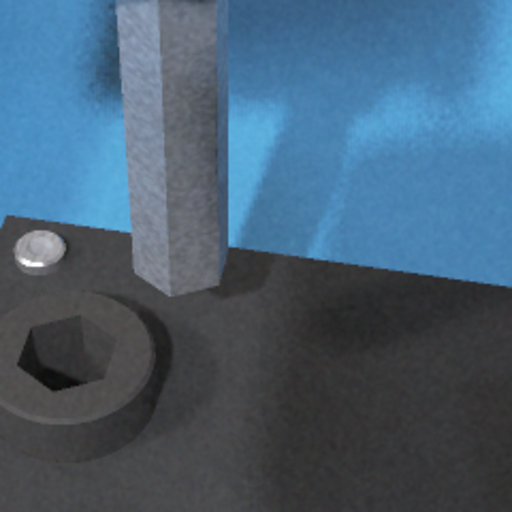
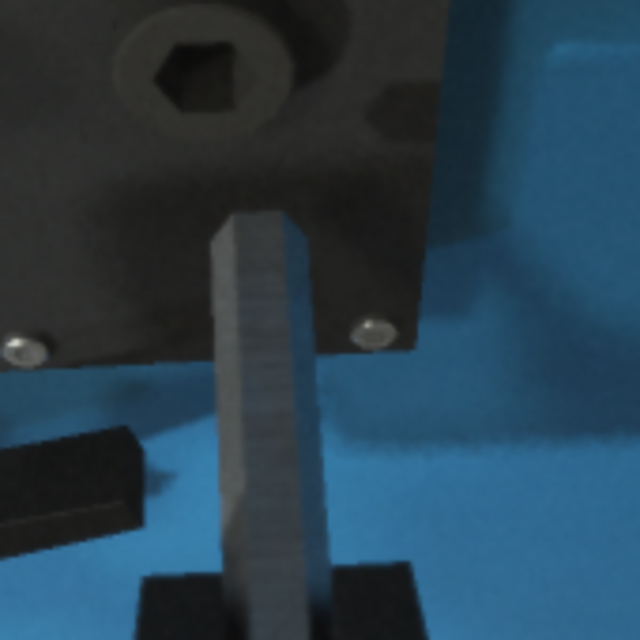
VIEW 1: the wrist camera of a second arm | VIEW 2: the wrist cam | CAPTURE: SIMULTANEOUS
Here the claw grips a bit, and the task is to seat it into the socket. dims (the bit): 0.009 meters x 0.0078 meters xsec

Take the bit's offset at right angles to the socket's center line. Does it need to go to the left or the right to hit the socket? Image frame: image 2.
left

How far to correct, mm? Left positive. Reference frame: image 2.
4.3 mm

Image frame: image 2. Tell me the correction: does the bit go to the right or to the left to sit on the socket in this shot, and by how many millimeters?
To the left, 4.3 millimeters

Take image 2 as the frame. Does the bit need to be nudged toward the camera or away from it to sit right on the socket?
Toward it

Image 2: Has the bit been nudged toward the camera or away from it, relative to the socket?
Away from it
